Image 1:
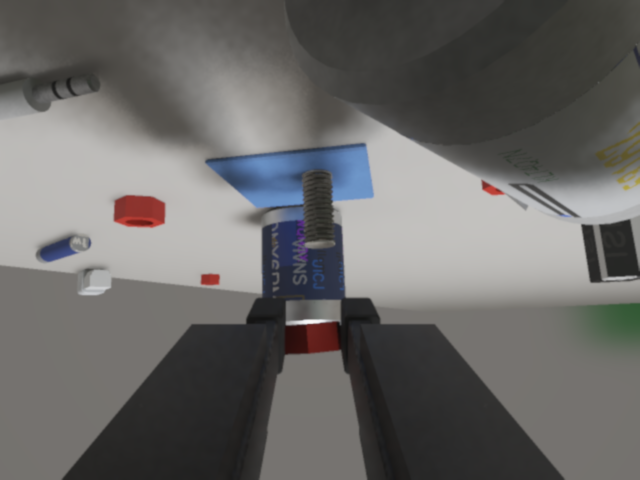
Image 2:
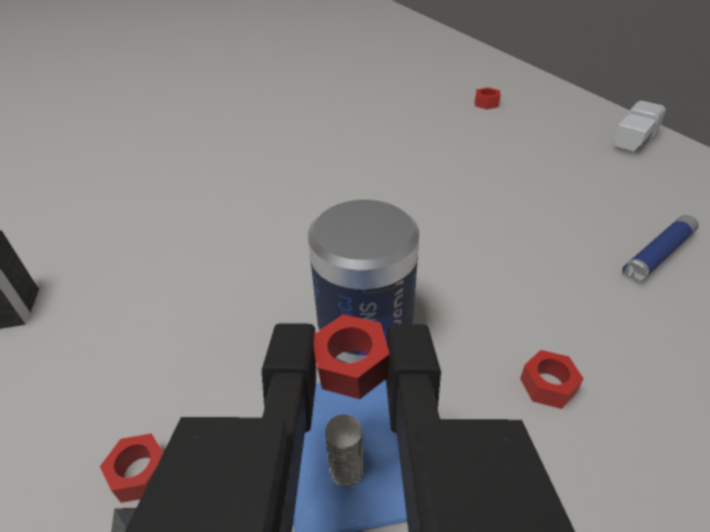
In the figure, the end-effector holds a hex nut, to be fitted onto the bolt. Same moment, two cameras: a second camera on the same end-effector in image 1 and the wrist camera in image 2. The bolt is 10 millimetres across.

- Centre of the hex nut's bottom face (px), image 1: (312, 323)
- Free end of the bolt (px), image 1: (319, 245)
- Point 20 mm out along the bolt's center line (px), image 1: (322, 311)
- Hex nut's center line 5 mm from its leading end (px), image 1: (313, 339)
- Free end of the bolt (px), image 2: (343, 429)
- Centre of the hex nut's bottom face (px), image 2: (352, 367)
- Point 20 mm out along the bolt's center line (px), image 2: (339, 385)
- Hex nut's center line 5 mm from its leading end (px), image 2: (351, 354)
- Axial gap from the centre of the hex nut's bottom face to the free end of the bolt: 23.5 mm
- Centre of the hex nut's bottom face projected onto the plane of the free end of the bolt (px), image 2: (355, 420)
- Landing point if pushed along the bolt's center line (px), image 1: (309, 247)

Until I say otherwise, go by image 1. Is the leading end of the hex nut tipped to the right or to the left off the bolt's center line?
Left

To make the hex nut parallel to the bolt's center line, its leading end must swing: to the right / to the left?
Right

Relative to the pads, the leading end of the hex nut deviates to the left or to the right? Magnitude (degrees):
Left, 5°

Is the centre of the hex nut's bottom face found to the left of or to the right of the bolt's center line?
Left

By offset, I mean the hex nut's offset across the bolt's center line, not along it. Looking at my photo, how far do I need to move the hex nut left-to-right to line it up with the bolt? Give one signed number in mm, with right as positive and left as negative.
+3.2 mm

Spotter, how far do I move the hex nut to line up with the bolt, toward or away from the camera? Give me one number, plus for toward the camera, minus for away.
+2.5 mm

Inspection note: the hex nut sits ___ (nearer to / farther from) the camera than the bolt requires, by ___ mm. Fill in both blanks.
Farther from, 2.5 mm

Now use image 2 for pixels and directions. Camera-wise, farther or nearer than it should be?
Farther

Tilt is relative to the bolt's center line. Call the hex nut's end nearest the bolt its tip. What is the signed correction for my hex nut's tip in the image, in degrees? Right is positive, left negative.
-3°
